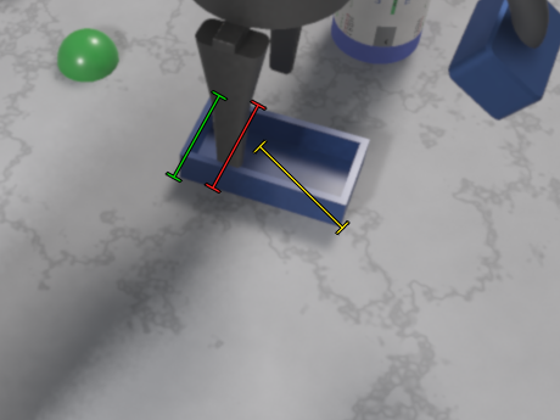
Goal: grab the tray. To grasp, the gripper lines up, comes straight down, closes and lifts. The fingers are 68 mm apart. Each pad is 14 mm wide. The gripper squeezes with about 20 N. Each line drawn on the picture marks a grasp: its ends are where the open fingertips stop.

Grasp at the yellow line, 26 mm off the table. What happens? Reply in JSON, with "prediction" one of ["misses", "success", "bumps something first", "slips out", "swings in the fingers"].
{"prediction": "misses"}
